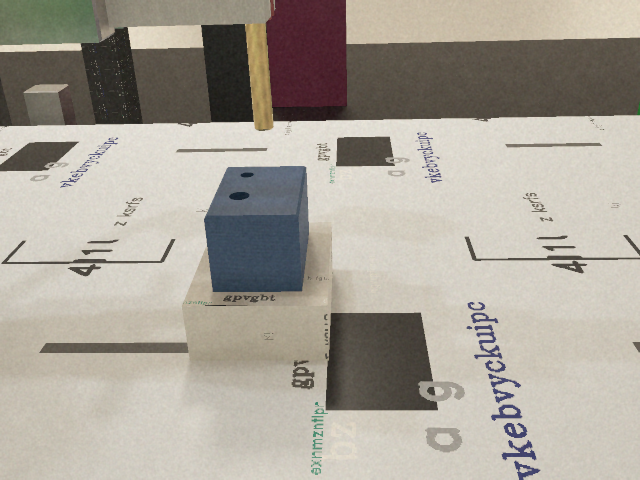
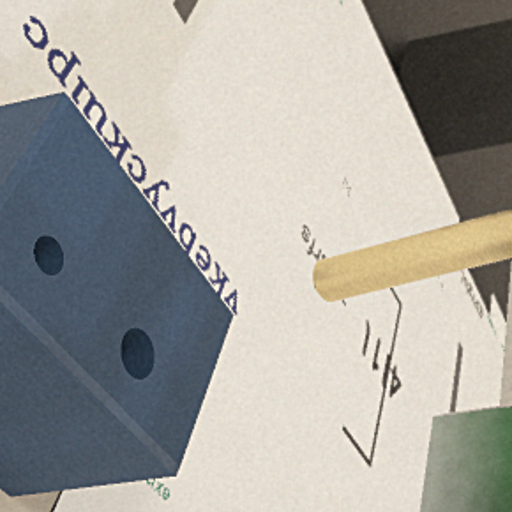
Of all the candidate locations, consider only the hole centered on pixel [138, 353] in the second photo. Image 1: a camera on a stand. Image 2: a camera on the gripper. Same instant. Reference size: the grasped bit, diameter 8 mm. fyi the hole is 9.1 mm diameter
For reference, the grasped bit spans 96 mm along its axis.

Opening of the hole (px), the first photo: [239, 195]
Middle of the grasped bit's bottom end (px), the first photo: [264, 129]
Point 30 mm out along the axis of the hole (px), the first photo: [233, 129]
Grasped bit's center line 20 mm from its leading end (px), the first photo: [260, 79]
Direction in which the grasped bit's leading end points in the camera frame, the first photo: [0.06, 0.94, 0.33]
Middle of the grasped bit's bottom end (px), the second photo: [322, 281]
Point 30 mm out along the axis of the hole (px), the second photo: [295, 329]
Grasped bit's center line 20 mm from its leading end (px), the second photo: [420, 256]
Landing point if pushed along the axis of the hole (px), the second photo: [170, 306]
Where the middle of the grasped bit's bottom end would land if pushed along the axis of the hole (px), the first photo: [269, 198]
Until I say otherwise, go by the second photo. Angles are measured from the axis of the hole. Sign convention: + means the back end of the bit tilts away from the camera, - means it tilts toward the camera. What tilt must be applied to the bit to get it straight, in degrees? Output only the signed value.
+6.8
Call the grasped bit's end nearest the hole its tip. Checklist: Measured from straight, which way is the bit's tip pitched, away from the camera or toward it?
The tip is pitched 6.8° away from the camera.
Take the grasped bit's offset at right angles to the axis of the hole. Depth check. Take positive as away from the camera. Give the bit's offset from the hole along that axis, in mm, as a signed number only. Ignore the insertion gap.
+11.5
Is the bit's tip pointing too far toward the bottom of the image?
Yes
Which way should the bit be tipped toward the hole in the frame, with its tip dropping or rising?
rising
